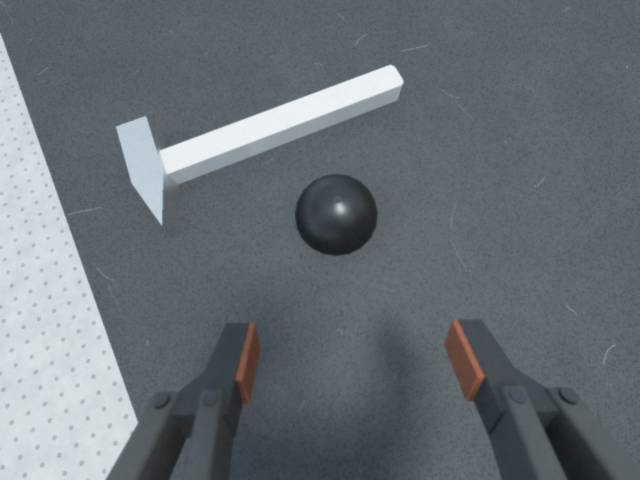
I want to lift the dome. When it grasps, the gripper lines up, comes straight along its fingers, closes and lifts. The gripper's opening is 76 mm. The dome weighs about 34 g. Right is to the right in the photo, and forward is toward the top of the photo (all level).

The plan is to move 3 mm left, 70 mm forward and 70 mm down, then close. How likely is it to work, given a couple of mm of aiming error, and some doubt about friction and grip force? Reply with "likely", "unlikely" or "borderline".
borderline

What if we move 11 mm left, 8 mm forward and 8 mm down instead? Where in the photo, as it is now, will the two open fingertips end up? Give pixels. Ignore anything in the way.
[237, 314] and [411, 312]

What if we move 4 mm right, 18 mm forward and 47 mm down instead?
[285, 298] and [419, 296]
